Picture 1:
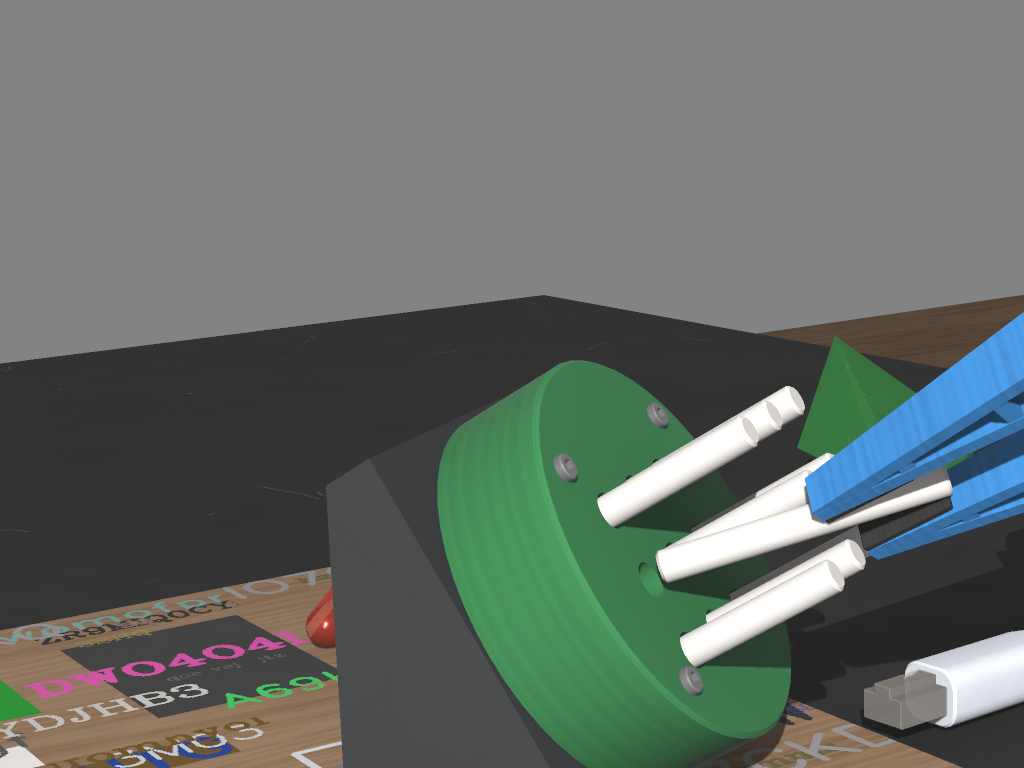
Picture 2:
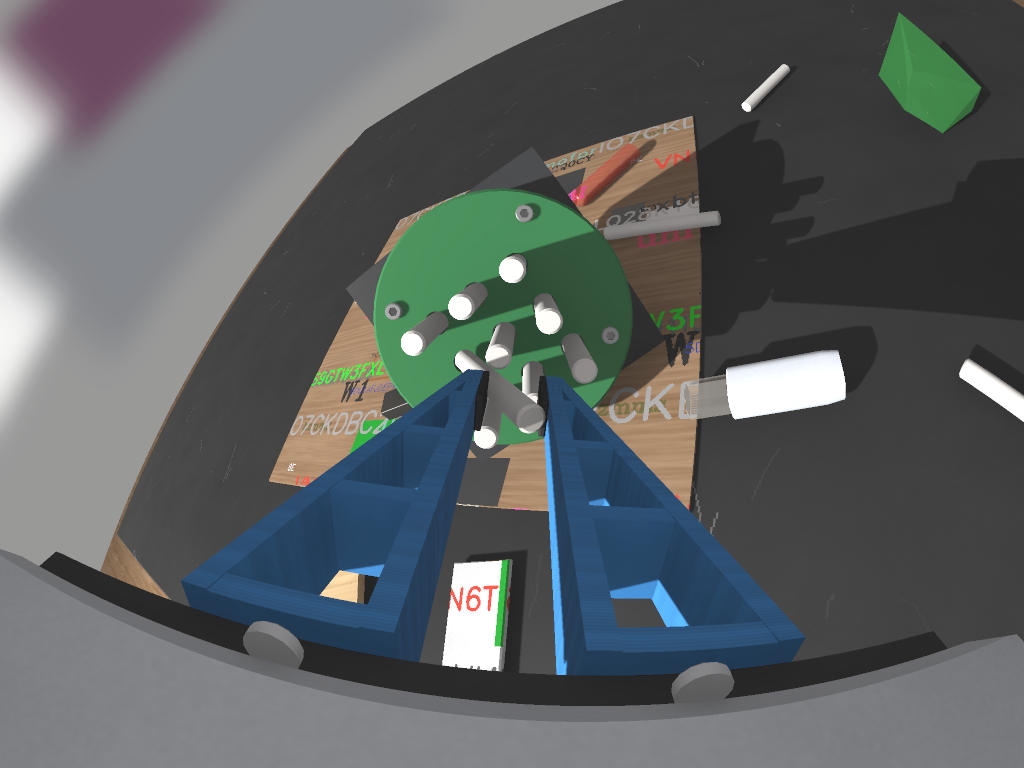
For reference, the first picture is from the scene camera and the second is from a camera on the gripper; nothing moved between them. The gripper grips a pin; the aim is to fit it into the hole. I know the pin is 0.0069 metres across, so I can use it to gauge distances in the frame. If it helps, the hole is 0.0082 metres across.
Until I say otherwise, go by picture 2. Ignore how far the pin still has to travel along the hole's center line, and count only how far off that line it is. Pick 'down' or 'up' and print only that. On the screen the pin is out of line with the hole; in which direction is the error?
up
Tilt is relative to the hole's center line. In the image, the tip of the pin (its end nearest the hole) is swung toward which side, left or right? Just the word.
left
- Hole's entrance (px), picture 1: (651, 580)
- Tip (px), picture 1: (659, 567)
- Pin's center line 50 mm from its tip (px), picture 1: (897, 493)
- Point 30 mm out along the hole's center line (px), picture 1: (771, 513)
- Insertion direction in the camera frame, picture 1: [-0.76, 0.48, 0.44]
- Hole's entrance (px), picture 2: (465, 361)
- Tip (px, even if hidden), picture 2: (464, 359)
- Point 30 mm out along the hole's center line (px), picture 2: (452, 386)
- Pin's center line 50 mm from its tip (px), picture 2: (515, 405)
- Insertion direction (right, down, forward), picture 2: [0.03, -0.27, 0.96]
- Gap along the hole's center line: 2.7 mm
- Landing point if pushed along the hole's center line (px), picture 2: (465, 357)
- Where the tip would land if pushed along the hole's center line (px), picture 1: (649, 573)
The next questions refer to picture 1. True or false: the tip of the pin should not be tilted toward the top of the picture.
True
